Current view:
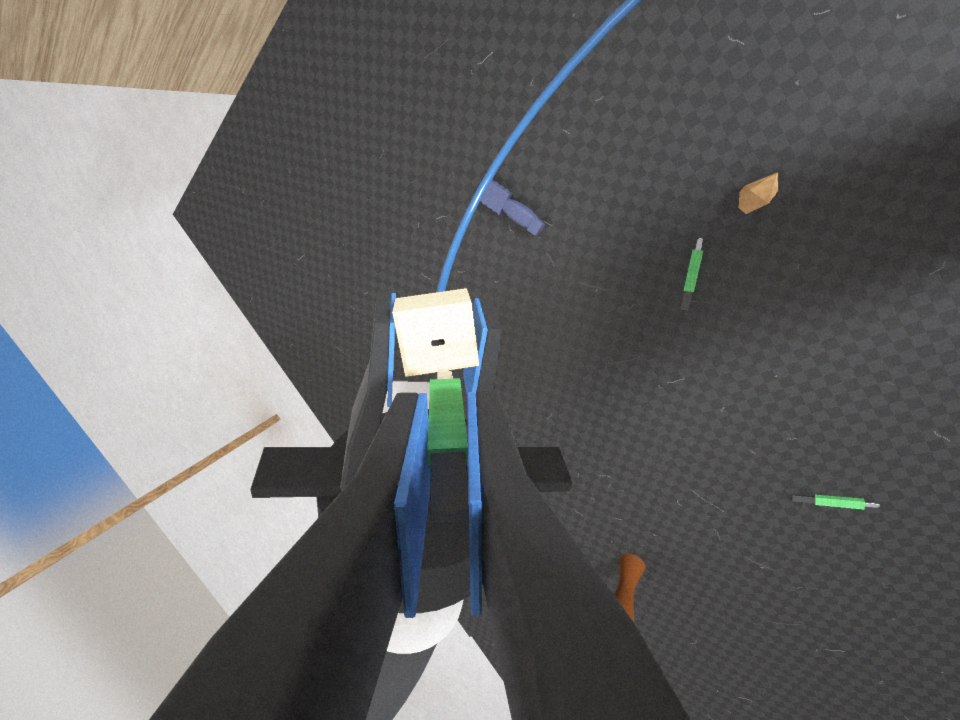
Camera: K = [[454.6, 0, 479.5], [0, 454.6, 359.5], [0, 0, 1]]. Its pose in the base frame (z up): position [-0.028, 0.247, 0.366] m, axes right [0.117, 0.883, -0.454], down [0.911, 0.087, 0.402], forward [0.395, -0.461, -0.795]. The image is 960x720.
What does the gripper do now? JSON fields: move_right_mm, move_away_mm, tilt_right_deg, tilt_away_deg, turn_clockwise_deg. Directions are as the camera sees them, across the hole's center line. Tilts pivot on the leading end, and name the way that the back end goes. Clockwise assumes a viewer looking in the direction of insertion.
{"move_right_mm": -1.1, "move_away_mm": -0.5, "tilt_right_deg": 1, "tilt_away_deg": 2, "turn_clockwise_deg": -6}
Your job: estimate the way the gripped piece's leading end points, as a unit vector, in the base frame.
[0.03, -0.54, -0.84]
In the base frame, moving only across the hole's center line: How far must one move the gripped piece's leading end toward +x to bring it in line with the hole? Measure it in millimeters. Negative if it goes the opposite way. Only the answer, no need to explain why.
-1
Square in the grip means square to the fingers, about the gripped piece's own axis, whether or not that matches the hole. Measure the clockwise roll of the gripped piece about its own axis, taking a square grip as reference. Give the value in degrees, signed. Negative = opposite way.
0
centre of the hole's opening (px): [437, 342]
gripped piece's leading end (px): [444, 371]
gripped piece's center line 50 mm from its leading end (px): [450, 498]
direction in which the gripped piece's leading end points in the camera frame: [-0.09, -0.36, 0.93]
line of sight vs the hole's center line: 21°
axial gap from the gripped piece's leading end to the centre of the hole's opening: 20 mm
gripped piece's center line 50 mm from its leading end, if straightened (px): [458, 508]
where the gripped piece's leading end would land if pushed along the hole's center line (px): [441, 344]
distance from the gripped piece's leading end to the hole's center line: 1 mm
